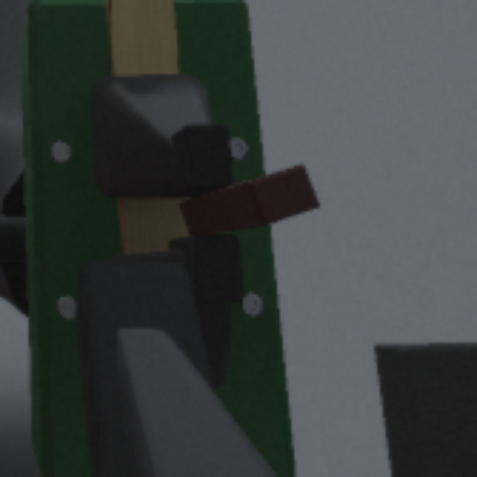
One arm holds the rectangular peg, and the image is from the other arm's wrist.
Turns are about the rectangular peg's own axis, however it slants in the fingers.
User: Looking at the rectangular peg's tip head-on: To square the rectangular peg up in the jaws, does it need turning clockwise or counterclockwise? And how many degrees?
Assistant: clockwise, 16 degrees
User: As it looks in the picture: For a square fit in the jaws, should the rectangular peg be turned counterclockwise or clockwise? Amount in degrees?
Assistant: clockwise, 16 degrees
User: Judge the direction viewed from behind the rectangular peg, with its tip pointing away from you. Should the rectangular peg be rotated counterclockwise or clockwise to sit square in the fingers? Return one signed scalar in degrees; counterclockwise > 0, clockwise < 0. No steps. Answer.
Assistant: 16
